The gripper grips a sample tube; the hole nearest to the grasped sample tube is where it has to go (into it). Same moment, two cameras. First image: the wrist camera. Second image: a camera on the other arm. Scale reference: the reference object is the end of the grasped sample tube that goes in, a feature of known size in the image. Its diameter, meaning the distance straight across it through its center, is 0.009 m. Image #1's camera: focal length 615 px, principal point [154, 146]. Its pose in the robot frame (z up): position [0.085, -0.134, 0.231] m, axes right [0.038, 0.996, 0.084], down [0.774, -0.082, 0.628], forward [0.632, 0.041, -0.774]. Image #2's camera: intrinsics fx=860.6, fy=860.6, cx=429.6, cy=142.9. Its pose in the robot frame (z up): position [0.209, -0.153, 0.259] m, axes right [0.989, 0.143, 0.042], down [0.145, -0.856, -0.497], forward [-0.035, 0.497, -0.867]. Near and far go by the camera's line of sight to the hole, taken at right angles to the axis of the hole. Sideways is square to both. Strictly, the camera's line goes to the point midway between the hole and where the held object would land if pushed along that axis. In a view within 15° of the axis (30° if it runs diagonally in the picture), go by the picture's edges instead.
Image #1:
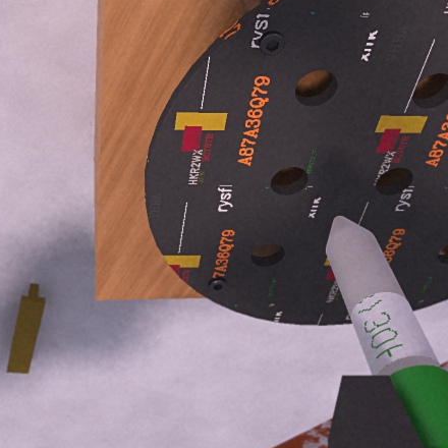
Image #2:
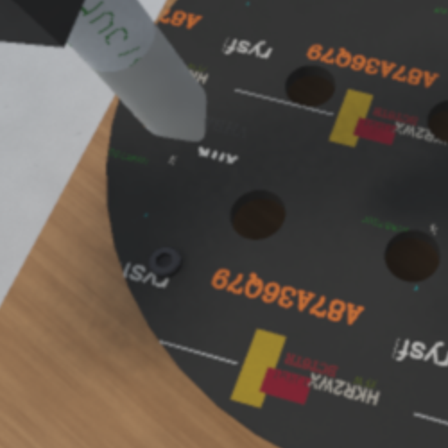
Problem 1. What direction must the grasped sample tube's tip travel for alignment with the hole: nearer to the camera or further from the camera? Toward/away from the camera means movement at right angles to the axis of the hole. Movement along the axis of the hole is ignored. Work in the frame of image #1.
further
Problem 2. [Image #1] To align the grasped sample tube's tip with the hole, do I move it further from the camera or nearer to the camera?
further
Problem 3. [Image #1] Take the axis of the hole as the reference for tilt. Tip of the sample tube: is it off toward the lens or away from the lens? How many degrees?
Away from the lens, 11°
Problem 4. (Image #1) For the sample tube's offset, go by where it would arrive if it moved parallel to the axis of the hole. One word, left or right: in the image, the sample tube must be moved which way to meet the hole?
right
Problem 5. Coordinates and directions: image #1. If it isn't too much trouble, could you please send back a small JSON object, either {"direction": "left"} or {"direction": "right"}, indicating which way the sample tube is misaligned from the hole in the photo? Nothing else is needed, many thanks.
{"direction": "left"}
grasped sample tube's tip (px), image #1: [339, 220]
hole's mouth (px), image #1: [316, 88]
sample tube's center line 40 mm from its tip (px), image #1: [417, 397]
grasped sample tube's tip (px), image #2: [197, 134]
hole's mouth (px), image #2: [257, 214]
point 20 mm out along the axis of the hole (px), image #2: [242, 165]
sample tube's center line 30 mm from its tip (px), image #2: [95, 12]
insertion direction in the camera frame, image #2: [-0.04, 0.50, 0.87]
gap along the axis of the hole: 45.1 mm
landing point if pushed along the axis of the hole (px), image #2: [243, 255]
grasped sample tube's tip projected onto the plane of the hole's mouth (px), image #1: [281, 89]
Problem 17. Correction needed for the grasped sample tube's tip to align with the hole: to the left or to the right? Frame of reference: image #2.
right
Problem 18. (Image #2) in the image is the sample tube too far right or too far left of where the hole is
too far left
